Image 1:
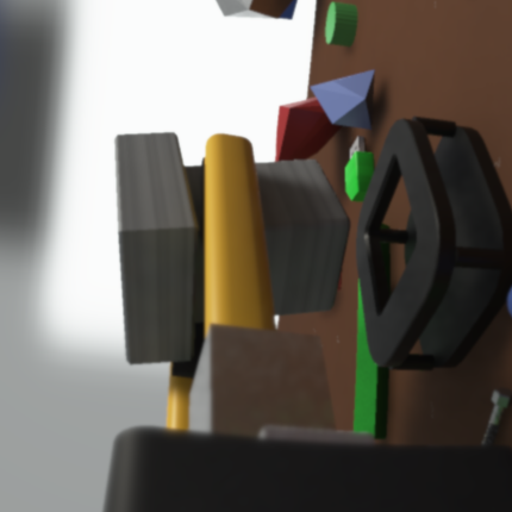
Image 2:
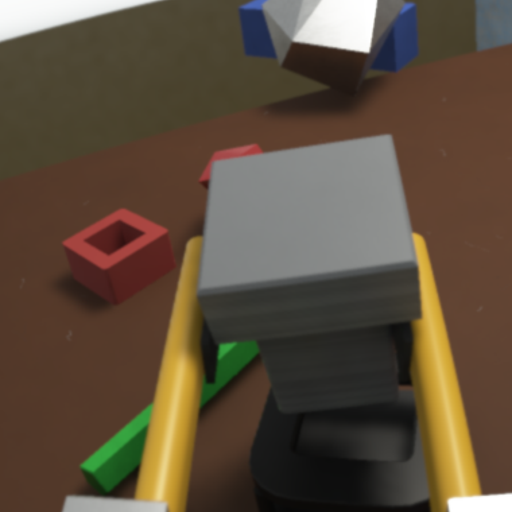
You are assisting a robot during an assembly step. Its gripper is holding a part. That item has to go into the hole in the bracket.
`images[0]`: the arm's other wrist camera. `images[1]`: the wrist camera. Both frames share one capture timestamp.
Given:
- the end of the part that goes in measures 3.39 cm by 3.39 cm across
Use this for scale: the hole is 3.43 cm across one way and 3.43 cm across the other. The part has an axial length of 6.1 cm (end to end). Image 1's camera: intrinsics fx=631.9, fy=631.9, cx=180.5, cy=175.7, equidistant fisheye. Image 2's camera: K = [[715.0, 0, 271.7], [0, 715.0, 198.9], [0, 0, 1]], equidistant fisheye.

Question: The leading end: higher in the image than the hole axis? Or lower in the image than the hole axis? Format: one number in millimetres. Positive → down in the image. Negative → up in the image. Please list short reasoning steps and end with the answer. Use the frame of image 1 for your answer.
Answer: Leading end at (326,233), hole at (387,235)
Gap along the axis ≈ 16.9 mm
Pushed straight in, it lands at (379,238)
Its miss has a component of 3.6 px down in the image
Scale that way ≈ 3.36 px/mm
Offset = 3.6 / 3.36 = 1.1 mm
Answer: +1.1
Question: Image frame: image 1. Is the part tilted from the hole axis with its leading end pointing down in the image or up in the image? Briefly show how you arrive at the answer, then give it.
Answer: Leading end at (326,233)
50 mm back along its center line: (158,245)
If it were straight, that would be at (159,218)
The difference has a component of 26.3 px down in the image
At about 3.45 px/mm, that's 26.3 / 3.45 = 7.6 mm
Its tail end leans asin(7.6 / 50) = 9° that way, so its leading end points up in the image
Answer: up
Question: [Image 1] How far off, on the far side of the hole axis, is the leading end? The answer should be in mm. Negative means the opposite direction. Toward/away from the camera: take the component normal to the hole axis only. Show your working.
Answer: Image 1: leading end at (326,233), hole at (387,235)
Image 2: leading end at (336,362), hole at (357,412)
Let g be the gap along the axis, d the offset away from image 1's camera, and s the offset downward in image 1
s ≈ 1.1 mm
In image 1 it looks 18.4 mm out along the axis: 0.95 g + 0.32 d = 18.4
In image 2 it looks -5.2 mm across the axis (right is positive): -0.59 d - 0.8 s = -5.2
Solving: g = 16.9 mm, d = 7.3 mm
Answer: +7.3
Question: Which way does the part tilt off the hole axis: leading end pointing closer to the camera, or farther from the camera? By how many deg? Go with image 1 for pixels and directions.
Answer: farther, 5°
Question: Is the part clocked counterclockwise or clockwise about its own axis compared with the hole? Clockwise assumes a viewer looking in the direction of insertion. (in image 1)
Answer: counterclockwise
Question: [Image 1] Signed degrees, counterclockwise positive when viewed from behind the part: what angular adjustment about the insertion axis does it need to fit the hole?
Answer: -11
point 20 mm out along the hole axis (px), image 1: (322,229)
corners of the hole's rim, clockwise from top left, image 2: (312,370), (418,375), (409,460), (290,451)
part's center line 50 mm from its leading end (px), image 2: (310,239)
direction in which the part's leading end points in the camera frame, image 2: [0.19, 0.75, 0.63]
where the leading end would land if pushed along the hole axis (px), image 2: (340,401)
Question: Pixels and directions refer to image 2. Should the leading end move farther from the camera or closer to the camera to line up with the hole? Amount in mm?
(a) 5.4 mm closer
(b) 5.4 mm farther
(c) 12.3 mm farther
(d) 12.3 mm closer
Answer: a
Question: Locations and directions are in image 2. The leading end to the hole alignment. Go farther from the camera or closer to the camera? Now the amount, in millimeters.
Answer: closer, 5.4 mm
